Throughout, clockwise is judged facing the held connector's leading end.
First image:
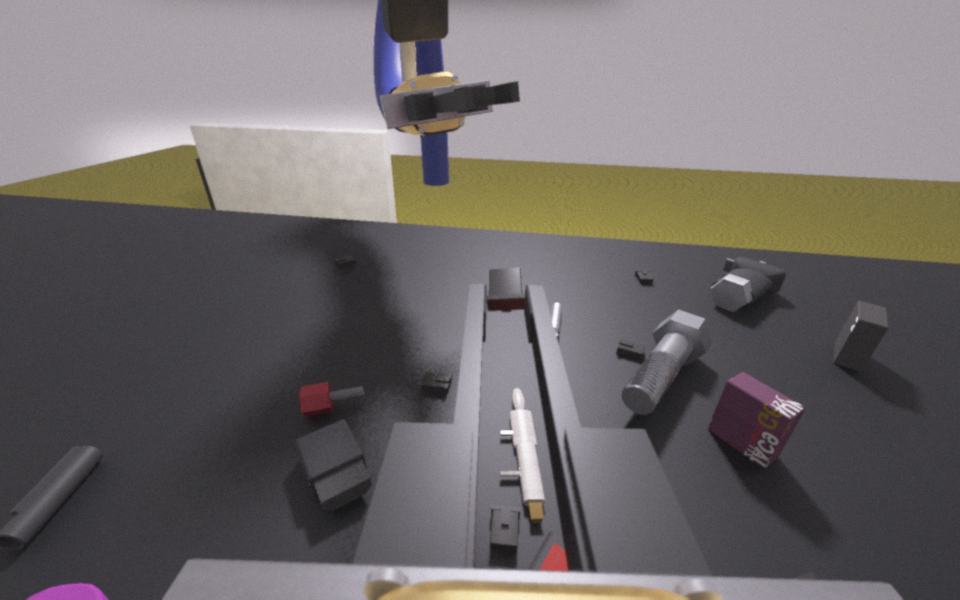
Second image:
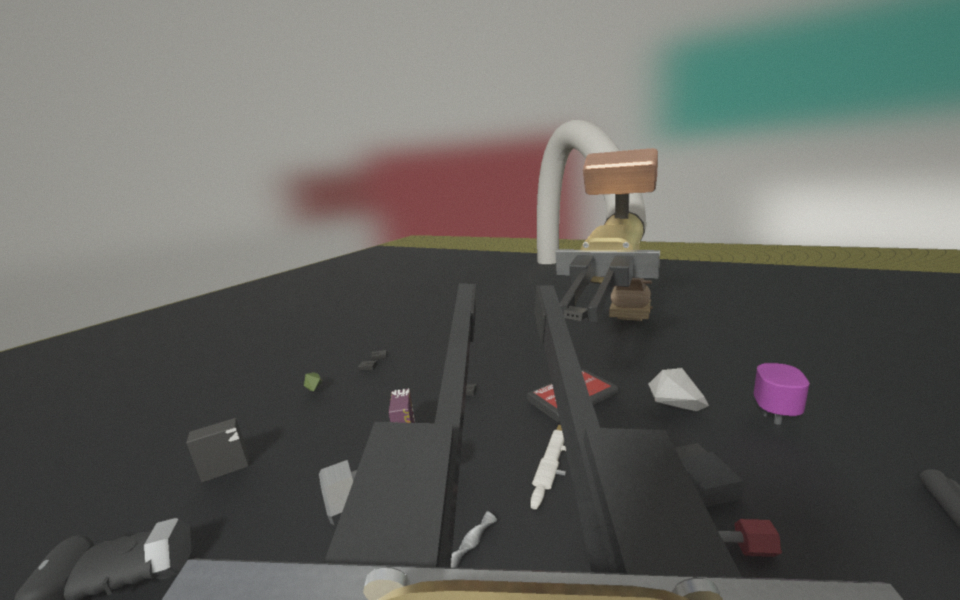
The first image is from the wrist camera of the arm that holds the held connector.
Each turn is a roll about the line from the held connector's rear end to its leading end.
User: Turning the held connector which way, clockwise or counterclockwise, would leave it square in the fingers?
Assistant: counterclockwise
